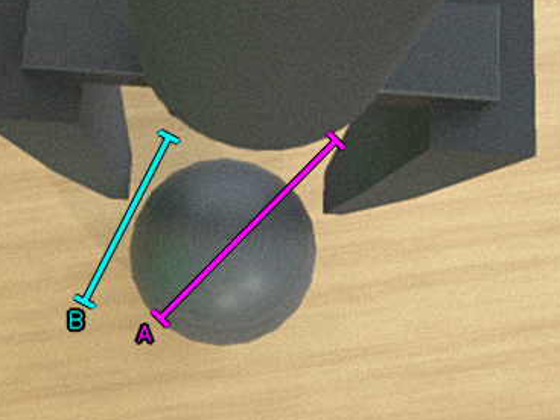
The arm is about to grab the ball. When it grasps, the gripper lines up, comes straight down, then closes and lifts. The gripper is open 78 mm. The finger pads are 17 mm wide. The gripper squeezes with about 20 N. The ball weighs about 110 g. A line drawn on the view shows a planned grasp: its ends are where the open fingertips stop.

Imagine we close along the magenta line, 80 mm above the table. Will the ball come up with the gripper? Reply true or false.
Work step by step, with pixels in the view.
Open fingertips: (160, 318) and (335, 140)
Way in: clear.
Between the pads: nothing. They close 9 mm short of it.
Answer: false
